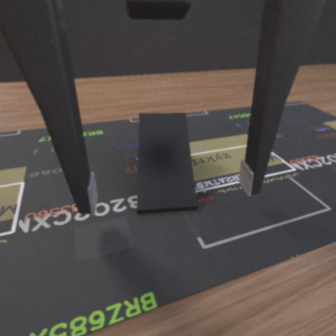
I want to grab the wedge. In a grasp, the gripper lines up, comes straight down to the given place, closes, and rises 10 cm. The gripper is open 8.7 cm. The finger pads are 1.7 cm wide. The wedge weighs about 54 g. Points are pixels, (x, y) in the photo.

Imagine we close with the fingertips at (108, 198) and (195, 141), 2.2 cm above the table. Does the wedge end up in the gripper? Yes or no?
No
